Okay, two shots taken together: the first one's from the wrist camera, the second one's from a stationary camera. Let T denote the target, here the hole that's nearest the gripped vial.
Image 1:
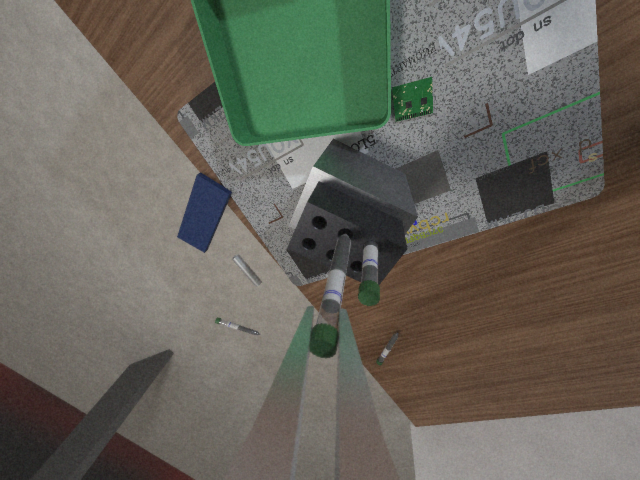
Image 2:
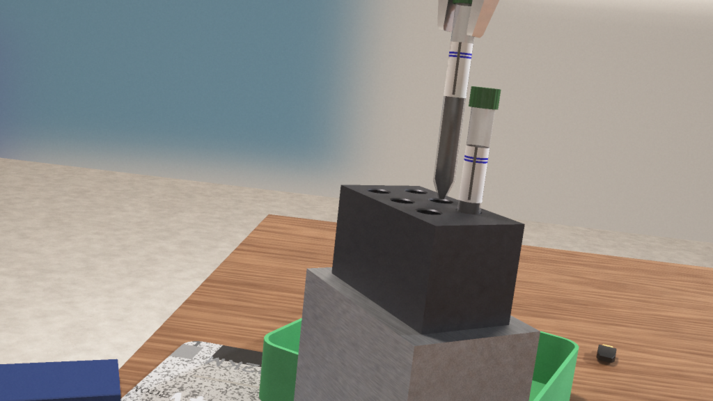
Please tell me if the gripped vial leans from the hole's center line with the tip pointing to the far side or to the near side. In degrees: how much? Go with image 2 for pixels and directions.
0°
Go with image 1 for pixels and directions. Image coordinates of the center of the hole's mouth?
(345, 235)
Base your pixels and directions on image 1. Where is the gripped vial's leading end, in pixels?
(345, 235)
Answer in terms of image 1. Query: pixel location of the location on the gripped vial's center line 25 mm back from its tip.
(341, 256)
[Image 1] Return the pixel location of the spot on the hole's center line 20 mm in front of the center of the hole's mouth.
(341, 251)
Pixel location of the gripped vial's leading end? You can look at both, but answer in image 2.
(441, 200)
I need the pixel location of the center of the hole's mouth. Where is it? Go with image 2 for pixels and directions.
(440, 200)
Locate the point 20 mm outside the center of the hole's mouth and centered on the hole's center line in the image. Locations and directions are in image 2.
(447, 153)
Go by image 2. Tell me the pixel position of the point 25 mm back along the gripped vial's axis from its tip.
(449, 141)
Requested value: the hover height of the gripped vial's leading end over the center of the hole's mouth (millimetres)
0
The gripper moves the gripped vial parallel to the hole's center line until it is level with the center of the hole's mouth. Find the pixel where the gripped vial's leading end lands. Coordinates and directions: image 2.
(441, 200)
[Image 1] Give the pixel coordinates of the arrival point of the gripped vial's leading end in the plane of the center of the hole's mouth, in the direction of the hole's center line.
(345, 235)
